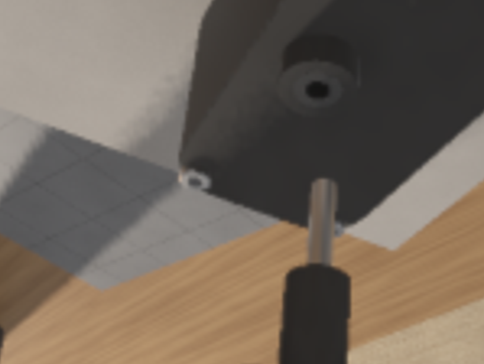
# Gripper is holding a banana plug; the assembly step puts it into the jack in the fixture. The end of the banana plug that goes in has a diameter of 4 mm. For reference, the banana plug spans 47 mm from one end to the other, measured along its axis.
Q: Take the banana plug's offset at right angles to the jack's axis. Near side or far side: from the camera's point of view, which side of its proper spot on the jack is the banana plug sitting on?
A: Near side
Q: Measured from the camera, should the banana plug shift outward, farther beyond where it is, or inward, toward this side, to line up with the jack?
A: Outward
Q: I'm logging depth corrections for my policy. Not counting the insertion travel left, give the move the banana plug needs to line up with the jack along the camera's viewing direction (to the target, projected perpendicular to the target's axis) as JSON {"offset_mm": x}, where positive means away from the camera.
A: {"offset_mm": 1.4}
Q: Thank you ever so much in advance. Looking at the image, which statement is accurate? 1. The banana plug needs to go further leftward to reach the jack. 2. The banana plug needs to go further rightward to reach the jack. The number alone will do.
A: 1
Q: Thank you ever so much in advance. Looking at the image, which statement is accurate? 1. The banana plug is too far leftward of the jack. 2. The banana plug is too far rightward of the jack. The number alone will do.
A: 2
